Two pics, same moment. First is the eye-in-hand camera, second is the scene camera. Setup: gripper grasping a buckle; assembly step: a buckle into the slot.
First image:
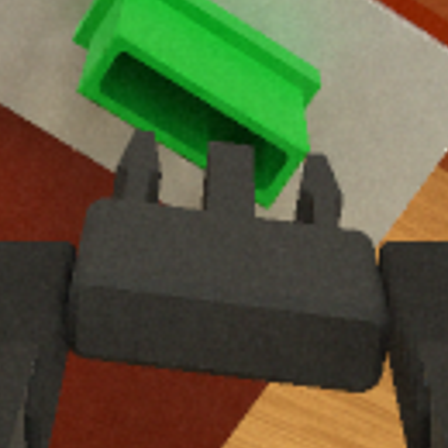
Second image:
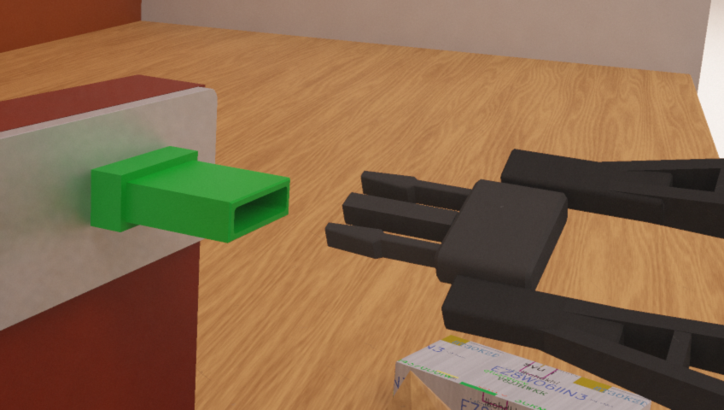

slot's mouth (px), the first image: (193, 122)
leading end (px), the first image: (227, 164)
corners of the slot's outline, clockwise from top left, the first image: (121, 48), (291, 155), (264, 194), (94, 89)
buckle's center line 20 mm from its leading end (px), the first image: (227, 228)
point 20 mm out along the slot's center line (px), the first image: (190, 175)
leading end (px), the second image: (346, 207)
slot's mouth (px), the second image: (261, 209)
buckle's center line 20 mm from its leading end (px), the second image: (430, 223)
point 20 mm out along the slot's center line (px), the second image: (340, 224)
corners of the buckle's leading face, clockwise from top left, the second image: (364, 169), (367, 188), (327, 247), (324, 228)
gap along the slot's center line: 20.0 mm
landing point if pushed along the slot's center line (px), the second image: (268, 192)
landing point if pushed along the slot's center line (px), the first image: (227, 112)

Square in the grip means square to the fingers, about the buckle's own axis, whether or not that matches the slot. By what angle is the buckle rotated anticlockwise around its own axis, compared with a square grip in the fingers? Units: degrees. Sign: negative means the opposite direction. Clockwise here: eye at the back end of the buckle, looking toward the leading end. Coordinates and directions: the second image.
-8

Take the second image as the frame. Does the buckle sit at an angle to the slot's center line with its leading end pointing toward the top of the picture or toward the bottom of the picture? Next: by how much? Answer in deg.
0°

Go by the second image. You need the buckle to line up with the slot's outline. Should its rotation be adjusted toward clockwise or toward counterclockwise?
It should be adjusted toward clockwise.

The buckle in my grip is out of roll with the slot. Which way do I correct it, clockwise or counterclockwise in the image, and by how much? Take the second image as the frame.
Clockwise, by 25°.

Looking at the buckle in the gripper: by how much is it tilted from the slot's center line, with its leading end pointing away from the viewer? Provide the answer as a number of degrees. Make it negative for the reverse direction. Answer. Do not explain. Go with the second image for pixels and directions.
0
